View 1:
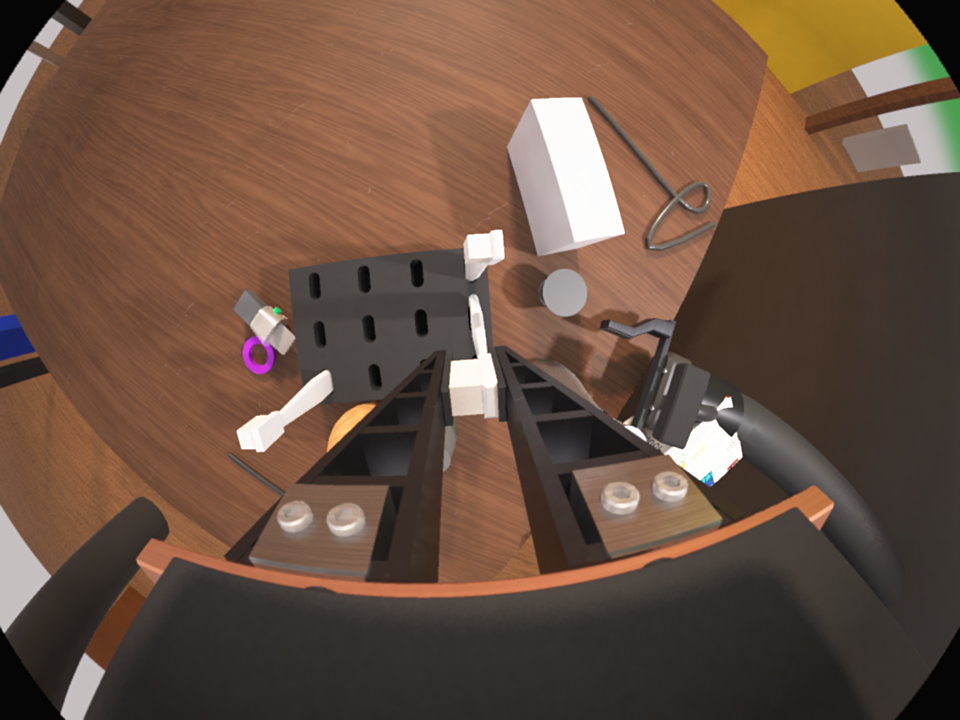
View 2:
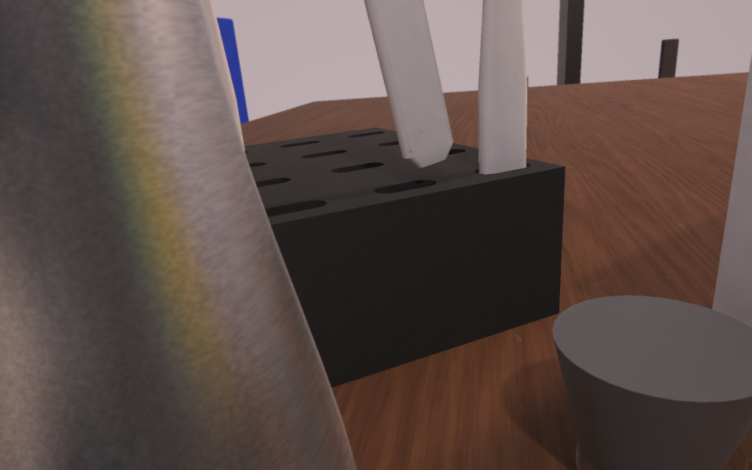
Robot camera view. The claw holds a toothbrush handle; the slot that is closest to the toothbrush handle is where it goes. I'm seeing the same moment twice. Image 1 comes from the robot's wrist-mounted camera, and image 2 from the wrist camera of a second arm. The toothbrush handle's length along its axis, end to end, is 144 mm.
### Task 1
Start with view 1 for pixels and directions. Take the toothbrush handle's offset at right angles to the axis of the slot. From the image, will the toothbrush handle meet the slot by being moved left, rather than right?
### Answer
No
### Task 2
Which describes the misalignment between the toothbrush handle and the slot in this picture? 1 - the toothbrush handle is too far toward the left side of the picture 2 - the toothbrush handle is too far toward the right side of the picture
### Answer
1
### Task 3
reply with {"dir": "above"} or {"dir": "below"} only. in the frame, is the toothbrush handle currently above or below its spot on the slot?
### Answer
{"dir": "above"}
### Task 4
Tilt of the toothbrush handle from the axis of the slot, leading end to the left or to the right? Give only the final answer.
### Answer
right
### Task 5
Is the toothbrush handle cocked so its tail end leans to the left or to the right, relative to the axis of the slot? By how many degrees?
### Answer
4° left
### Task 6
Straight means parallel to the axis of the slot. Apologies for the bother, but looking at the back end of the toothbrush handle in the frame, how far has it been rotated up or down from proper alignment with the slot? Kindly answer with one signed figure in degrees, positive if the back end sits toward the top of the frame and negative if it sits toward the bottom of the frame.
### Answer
-9°
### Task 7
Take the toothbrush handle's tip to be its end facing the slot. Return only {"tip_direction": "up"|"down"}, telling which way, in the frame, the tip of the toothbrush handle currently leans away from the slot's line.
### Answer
{"tip_direction": "up"}
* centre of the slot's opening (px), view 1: (474, 318)
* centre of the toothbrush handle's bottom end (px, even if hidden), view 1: (473, 305)
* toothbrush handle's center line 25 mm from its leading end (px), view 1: (475, 313)
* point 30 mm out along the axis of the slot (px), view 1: (479, 321)
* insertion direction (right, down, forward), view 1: [-0.12, -0.18, 0.98]
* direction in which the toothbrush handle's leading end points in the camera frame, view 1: [-0.05, -0.34, 0.94]
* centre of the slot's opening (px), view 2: (405, 186)
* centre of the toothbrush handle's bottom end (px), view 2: (431, 163)
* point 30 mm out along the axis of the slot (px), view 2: (399, 80)
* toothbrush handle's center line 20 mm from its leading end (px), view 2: (415, 95)
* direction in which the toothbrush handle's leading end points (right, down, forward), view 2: [0.25, 0.92, 0.31]
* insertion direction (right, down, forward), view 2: [0.08, 0.94, 0.33]
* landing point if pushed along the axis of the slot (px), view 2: (432, 181)
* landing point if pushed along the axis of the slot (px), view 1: (473, 305)
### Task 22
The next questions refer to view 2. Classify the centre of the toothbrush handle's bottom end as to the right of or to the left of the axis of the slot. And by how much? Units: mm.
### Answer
7.9 mm right
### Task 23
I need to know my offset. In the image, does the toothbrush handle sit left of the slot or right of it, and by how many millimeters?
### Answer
Right of it, 7.9 mm
